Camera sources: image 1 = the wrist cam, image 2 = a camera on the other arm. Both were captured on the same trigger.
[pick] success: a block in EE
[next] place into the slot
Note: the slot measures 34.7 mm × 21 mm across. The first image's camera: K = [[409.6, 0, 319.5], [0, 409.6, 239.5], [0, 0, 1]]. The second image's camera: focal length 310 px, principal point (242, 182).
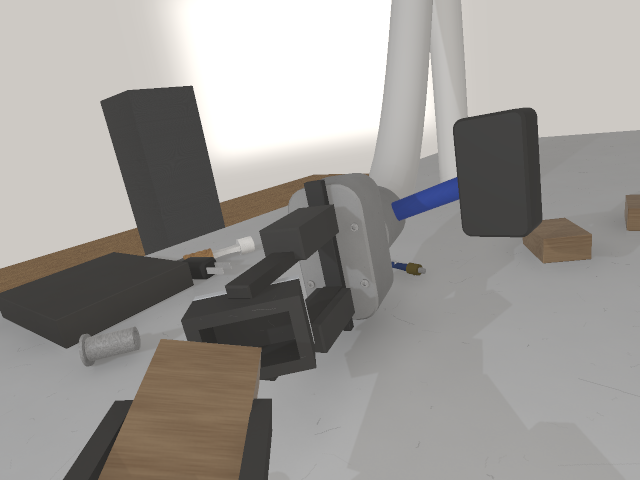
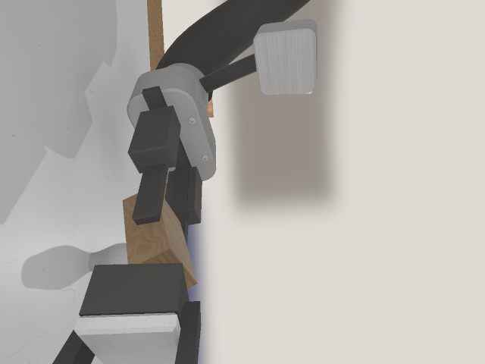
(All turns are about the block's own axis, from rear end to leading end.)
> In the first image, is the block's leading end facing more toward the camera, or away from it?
away
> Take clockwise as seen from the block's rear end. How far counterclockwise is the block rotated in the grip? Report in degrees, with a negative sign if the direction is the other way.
-5
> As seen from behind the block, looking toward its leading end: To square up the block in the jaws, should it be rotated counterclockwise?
yes
